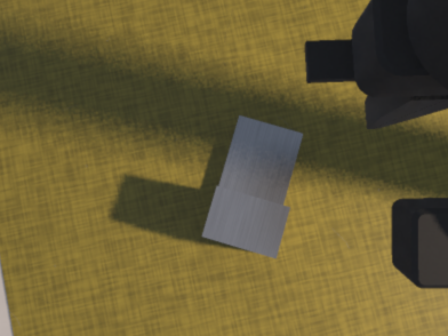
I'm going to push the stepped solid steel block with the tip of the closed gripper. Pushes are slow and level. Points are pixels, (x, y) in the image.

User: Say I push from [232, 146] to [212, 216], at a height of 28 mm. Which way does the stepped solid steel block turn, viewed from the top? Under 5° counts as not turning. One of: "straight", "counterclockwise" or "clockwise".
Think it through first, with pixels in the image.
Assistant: In the image, it goes mostly down.
The center of mass is at [248, 207].
The push's line passes left of the center of mass.
Pushing down, left of the center of mass, turns it counterclockwise.
Answer: counterclockwise
